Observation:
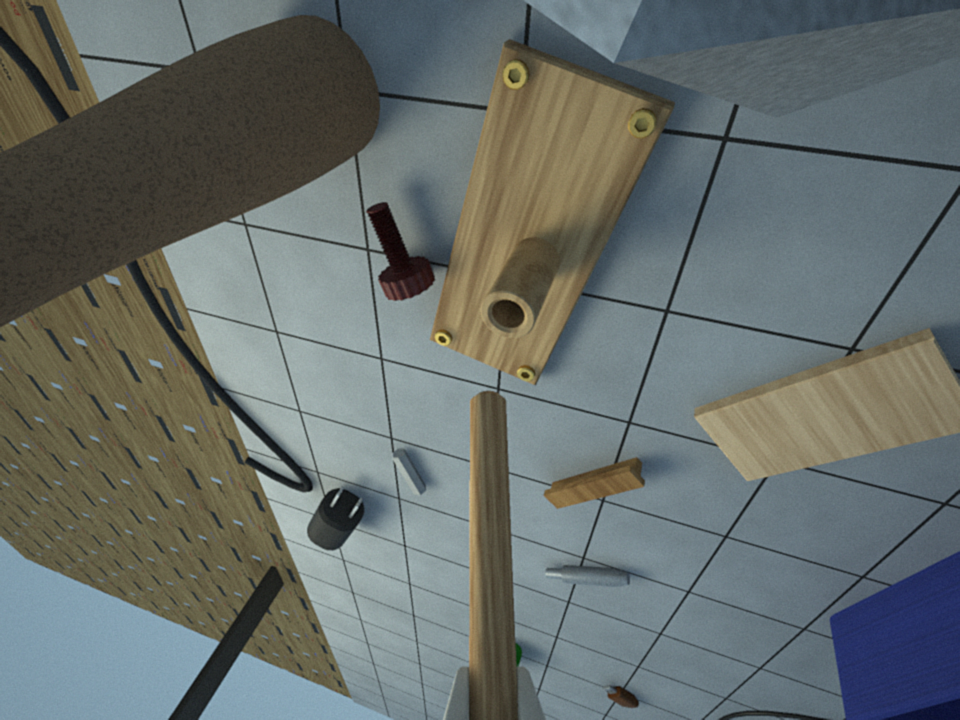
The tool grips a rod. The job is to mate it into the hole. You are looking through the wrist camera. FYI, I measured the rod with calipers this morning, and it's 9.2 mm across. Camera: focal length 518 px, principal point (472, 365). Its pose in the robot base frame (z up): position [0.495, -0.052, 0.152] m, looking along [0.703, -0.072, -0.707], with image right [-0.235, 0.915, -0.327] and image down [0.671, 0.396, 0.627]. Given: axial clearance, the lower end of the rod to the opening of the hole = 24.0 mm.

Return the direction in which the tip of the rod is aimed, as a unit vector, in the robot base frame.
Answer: [-0.20, -0.38, -0.90]
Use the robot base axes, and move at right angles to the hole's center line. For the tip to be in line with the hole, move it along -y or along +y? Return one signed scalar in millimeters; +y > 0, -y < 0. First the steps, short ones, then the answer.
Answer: Move right ≈ -4.6 mm, along [0.05, 1.00, 0.00]
Move to the far side ≈ -7.0 mm, along [1.00, -0.05, 0.00]
y: -4.6 × 1.0 + -7.0 × -0.05 = -4.2 mm
Answer: -4.2
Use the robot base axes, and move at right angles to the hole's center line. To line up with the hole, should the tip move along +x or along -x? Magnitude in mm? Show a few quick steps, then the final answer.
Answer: Move right ≈ -4.6 mm, along [0.05, 1.00, 0.00]
Move to the far side ≈ -7.0 mm, along [1.00, -0.05, 0.00]
x: -4.6 × 0.05 + -7.0 × 1.0 = -7.2 mm
Answer: 7.2 mm -x
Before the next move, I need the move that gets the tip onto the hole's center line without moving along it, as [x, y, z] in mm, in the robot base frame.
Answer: [-7.3, -4.2, 0.0]
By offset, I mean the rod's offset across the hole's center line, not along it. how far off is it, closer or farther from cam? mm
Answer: farther, 7.0 mm
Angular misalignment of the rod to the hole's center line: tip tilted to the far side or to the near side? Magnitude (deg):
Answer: 11° to the near side
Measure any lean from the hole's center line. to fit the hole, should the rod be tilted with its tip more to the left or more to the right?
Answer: right
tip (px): (488, 396)
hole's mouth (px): (507, 316)
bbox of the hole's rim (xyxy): [490, 301, 523, 330]
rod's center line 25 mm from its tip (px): (489, 492)
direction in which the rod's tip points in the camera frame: [0.00, -0.85, 0.52]
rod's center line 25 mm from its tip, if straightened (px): (453, 472)
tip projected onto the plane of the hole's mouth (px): (513, 340)
